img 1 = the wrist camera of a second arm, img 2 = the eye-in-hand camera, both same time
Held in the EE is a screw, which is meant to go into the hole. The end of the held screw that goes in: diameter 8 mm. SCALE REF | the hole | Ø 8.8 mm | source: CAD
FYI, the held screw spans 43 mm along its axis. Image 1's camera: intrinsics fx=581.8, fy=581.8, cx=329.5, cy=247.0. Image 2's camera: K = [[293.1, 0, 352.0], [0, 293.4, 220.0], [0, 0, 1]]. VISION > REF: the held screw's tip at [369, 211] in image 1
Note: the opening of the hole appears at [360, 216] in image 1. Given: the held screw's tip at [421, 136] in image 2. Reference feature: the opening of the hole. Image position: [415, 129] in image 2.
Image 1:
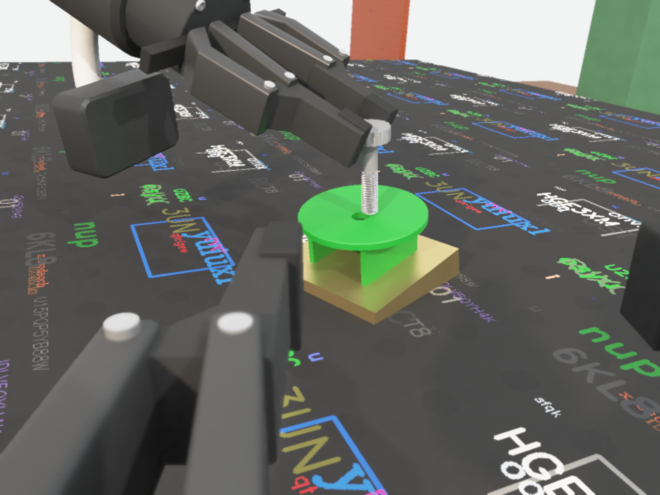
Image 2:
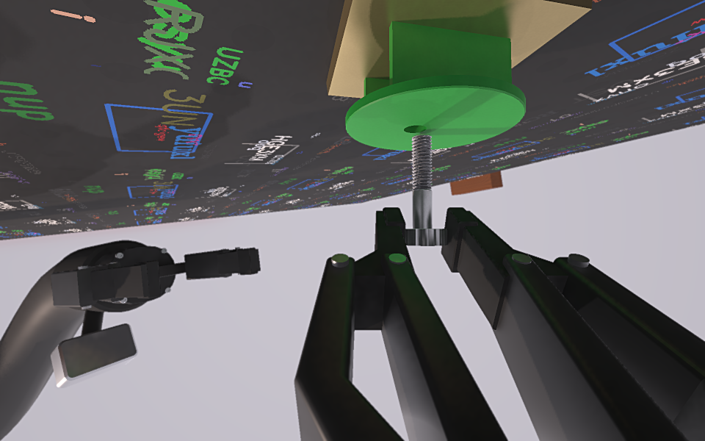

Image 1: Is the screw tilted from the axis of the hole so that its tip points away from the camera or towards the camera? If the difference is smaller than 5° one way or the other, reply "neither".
neither

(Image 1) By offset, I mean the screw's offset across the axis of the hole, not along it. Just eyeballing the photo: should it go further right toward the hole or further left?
It should go further left.

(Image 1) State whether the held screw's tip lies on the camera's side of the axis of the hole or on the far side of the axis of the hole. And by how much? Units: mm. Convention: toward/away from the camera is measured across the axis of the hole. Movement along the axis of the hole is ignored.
far side, 1.3 mm

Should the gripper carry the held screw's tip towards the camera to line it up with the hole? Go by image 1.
yes

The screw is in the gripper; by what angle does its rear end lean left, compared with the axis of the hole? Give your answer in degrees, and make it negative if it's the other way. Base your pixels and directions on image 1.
-1
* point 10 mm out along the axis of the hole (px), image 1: [359, 197]
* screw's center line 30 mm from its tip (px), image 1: [369, 153]
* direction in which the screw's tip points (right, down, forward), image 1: [0.04, 0.86, 0.51]
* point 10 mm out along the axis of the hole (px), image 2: [415, 154]
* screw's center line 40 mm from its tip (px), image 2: [422, 236]
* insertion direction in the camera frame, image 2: [0.00, -1.00, 0.04]
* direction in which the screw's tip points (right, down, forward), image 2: [0.00, -1.00, 0.02]
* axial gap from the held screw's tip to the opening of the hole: 1.9 mm
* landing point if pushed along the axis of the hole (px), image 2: [421, 132]
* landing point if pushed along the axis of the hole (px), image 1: [369, 214]

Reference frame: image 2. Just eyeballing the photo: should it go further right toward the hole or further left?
It should go further left.
